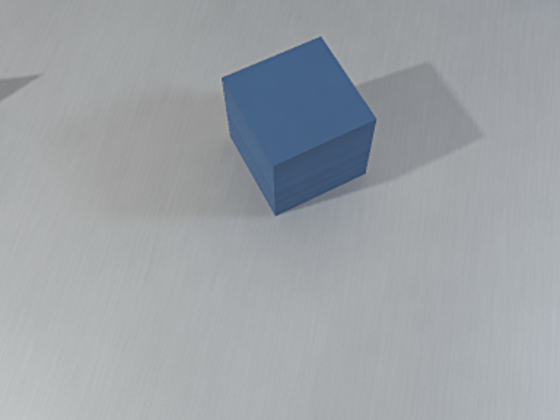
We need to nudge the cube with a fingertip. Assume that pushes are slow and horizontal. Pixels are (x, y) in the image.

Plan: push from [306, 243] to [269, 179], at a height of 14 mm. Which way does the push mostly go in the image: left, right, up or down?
up

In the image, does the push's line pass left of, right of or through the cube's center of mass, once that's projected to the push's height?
Left of it

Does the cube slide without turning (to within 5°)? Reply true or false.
false
